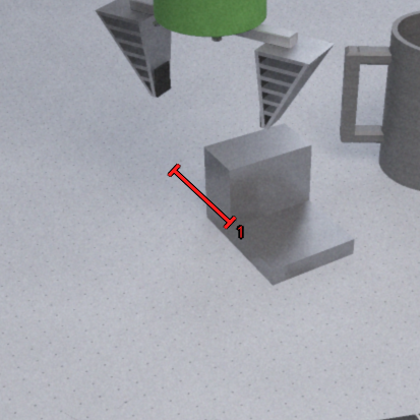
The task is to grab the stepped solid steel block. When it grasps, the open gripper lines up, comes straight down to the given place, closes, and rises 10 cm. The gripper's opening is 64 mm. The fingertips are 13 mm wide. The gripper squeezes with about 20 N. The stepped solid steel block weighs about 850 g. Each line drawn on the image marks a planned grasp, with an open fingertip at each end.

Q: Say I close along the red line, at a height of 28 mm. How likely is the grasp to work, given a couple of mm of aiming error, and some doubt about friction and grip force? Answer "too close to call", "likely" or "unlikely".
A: unlikely
